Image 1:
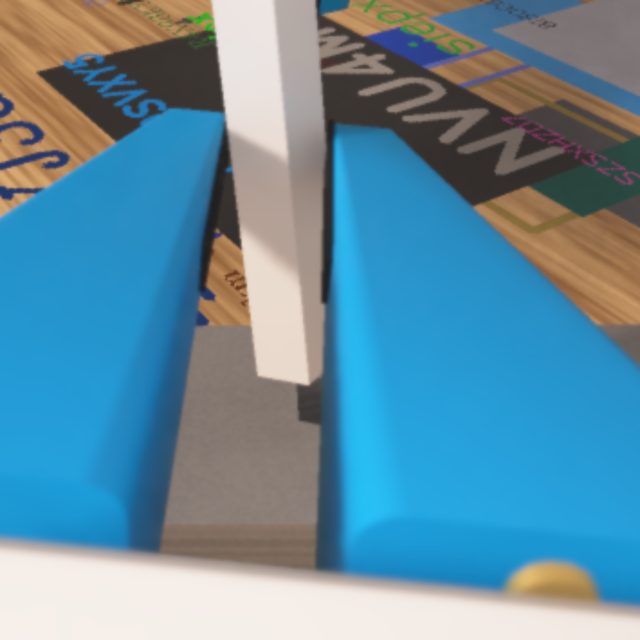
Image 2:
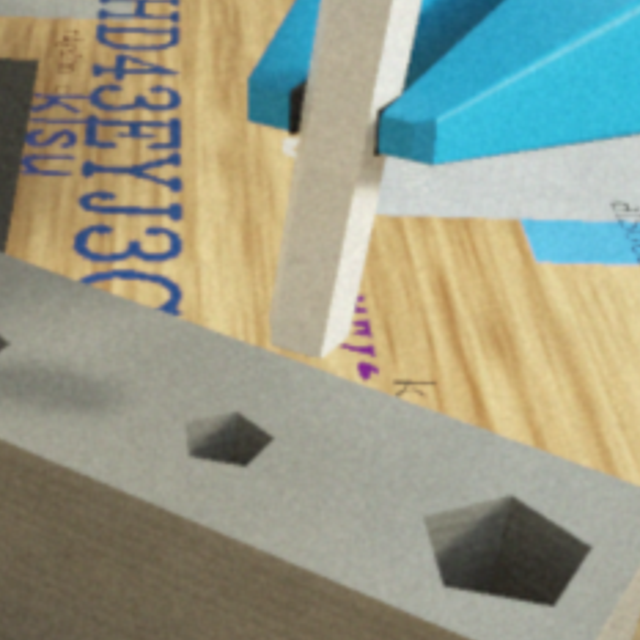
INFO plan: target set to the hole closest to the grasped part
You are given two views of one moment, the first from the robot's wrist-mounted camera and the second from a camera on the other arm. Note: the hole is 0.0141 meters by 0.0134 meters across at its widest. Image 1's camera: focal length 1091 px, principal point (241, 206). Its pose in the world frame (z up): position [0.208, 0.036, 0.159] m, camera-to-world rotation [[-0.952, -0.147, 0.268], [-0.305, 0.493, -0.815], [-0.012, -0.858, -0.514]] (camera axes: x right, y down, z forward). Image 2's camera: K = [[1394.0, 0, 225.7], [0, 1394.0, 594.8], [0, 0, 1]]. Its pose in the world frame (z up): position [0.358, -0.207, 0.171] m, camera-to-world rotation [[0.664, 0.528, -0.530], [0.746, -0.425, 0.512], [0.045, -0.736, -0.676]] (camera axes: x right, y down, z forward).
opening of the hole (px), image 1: (336, 401)
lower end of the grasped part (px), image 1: (296, 361)
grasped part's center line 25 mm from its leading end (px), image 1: (280, 206)
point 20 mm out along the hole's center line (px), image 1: (340, 294)
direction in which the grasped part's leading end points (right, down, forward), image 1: [0.10, 0.86, 0.50]
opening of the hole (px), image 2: (226, 438)
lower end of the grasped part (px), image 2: (304, 336)
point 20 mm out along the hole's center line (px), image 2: (233, 323)
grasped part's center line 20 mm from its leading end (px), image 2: (327, 214)
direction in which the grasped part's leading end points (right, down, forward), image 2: [-0.12, 0.69, 0.72]
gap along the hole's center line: 15.5 mm
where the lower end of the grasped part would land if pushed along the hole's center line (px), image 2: (295, 423)
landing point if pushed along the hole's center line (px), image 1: (294, 444)
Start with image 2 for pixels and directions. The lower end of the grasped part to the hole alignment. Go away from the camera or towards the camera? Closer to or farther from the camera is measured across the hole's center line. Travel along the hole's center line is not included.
towards
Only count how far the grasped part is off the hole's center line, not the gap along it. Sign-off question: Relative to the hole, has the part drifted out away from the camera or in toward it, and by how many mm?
Out away from the camera, 5.3 mm
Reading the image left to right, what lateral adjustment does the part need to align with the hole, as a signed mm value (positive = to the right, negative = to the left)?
-10.3 mm
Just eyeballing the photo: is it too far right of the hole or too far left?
It's too far right.
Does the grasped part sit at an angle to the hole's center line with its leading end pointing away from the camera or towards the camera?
away
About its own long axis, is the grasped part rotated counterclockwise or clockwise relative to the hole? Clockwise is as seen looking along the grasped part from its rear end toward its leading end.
clockwise
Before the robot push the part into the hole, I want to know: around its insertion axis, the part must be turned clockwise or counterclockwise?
Counterclockwise
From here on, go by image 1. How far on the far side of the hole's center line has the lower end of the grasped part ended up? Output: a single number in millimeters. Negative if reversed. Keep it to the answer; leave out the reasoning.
-9.9
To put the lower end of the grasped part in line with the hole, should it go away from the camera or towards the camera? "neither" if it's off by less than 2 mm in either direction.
away
